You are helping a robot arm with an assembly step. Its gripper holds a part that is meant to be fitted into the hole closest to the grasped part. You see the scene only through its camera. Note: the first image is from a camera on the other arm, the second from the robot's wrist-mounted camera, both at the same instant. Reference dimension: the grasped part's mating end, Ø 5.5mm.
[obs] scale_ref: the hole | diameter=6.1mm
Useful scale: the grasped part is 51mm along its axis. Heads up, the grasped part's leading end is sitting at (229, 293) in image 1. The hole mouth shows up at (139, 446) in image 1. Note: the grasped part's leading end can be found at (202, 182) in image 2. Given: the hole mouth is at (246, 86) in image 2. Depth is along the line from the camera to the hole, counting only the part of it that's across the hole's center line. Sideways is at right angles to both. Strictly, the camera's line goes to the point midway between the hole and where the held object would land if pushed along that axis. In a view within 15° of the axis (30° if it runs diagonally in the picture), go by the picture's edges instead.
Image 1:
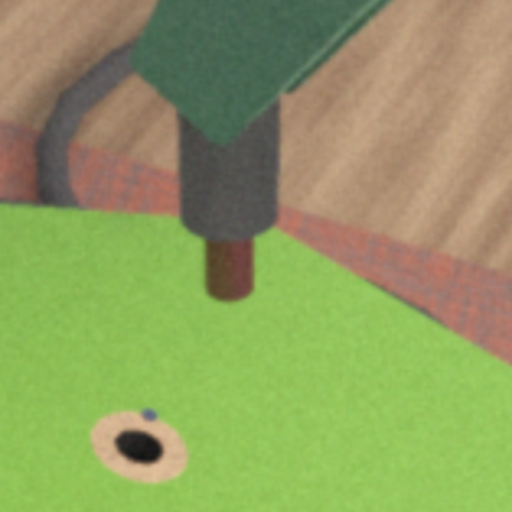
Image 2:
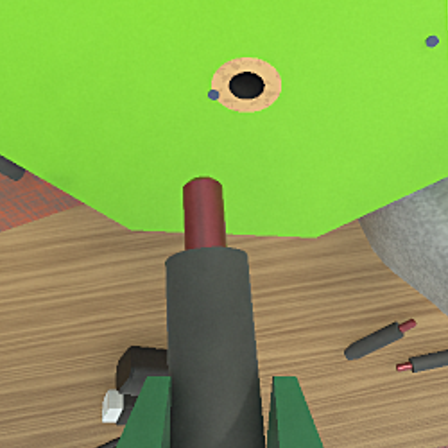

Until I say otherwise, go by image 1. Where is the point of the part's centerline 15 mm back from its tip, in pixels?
(228, 185)

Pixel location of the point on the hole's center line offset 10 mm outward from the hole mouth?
(161, 389)

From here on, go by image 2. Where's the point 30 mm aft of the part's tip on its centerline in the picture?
(216, 421)

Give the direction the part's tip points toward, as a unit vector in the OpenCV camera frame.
[-0.11, -0.89, 0.44]

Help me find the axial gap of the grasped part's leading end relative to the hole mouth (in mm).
22.6 mm

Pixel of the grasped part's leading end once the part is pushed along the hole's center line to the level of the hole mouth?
(208, 78)

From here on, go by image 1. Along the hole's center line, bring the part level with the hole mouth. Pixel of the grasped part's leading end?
(175, 427)

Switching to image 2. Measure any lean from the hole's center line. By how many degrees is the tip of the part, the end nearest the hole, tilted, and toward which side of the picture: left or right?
6° to the left

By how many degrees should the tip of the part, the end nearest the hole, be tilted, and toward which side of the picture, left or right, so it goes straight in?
6° to the right

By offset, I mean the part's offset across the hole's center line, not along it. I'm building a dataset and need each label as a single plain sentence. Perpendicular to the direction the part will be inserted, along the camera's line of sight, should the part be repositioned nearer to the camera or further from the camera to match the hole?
It should be repositioned further from the camera.

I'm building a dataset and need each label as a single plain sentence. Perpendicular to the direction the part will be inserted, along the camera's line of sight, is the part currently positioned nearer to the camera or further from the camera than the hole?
It is positioned nearer to the camera.

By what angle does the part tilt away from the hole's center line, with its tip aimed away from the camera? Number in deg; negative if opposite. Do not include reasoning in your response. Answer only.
-16

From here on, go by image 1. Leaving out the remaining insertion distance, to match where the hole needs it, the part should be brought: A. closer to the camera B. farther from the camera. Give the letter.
A

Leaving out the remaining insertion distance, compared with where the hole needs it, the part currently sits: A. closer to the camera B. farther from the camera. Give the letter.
B

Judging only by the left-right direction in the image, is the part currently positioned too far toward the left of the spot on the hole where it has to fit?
No

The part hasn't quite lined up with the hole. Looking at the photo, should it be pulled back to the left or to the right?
It should be pulled back to the left.
